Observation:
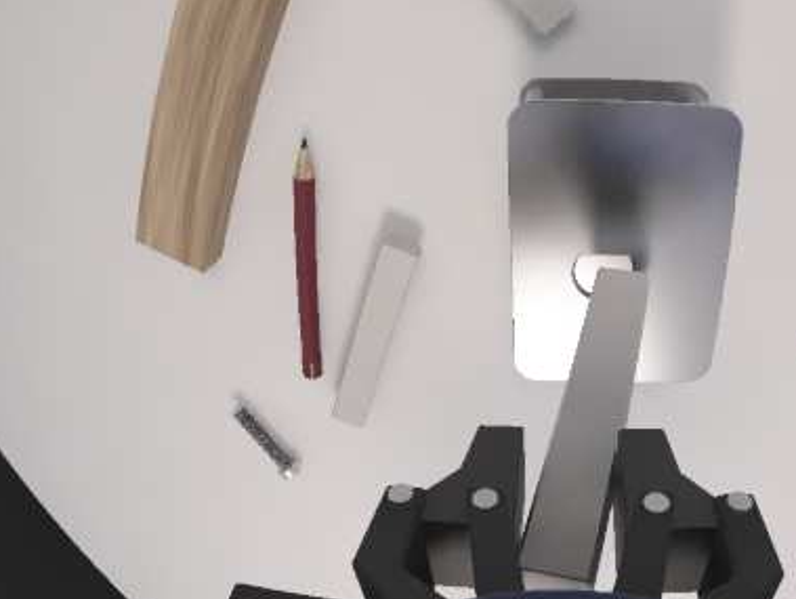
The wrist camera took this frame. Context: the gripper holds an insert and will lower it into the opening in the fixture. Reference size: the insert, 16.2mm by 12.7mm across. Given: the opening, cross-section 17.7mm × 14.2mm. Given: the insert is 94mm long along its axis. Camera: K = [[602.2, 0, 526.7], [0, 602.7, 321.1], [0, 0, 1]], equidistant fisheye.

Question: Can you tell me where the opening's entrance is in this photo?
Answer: (604, 273)
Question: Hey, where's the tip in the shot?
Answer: (622, 281)
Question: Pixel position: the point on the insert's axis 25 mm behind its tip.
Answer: (610, 339)
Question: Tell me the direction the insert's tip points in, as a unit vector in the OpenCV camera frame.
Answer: [0.25, -0.66, 0.71]
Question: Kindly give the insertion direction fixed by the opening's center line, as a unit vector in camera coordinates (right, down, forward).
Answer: [0.07, -0.51, 0.85]
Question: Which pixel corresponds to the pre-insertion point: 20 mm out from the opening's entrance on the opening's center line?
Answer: (607, 306)
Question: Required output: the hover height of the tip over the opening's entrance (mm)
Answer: 5.1
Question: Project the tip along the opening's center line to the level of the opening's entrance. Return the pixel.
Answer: (621, 273)
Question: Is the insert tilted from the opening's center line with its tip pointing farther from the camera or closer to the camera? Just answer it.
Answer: Closer
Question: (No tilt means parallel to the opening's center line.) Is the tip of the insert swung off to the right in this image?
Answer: Yes.
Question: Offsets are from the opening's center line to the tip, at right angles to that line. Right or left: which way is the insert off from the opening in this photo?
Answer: It's off to the right.
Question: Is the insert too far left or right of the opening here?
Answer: right
